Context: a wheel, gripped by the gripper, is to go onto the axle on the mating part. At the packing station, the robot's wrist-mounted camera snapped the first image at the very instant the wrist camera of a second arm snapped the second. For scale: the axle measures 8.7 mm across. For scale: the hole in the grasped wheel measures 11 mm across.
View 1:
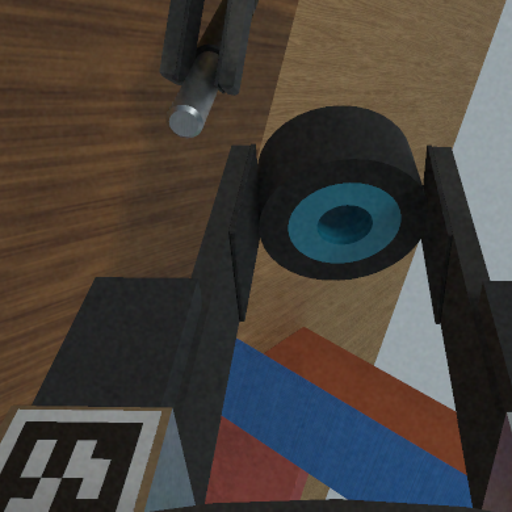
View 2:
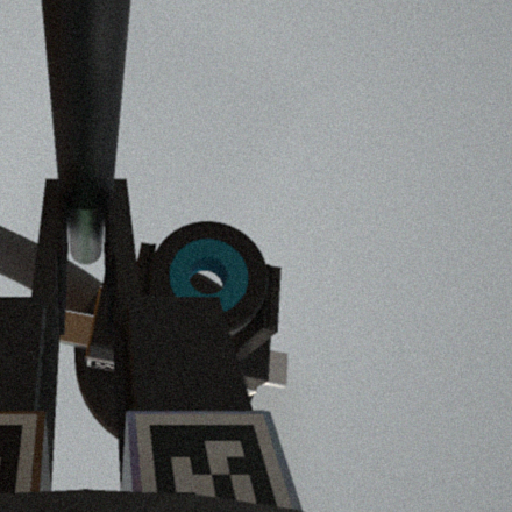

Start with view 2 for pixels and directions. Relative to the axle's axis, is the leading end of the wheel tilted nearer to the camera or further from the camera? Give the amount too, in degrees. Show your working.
Leading end at [208, 275]
10 mm back along its center line: [206, 282]
If it were straight, that would be at [201, 286]
The difference has a component of 4.9 px further from the camera
At about 3.06 px/mm, that's 4.9 / 3.06 = 1.6 mm
Its back end leans asin(1.6 / 10) = 9° that way, so its leading end points nearer to the camera
Answer: 9° nearer
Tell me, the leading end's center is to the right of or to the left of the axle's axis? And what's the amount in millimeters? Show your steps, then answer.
Leading end at [208, 275], axle at [86, 251]
Gap along the axis ≈ 11.9 mm
Pushed straight on, it lands at [217, 260]
Its miss has a component of 128.5 px to the right
Scale that way ≈ 3.76 px/mm
Offset = 128.5 / 3.76 = 34.2 mm
Answer: 34.2 mm right
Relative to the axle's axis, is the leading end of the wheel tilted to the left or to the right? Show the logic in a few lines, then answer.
Leading end at [208, 275]
10 mm back along its center line: [206, 282]
If it were straight, that would be at [201, 286]
The difference has a component of 3.7 px to the right
At about 3.36 px/mm, that's 3.7 / 3.36 = 1.1 mm
Its back end leans asin(1.1 / 10) = 6° that way, so its leading end points to the left
Answer: left
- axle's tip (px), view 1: [183, 123]
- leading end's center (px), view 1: [334, 167]
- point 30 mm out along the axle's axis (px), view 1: [149, 197]
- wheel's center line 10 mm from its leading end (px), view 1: [340, 199]
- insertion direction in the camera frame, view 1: [0.01, -0.56, 0.83]
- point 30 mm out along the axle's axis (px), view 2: [86, 287]
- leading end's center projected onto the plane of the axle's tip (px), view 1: [335, 141]
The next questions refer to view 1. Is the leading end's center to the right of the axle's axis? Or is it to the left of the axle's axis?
right
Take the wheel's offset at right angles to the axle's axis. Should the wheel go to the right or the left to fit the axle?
It should go to the left.
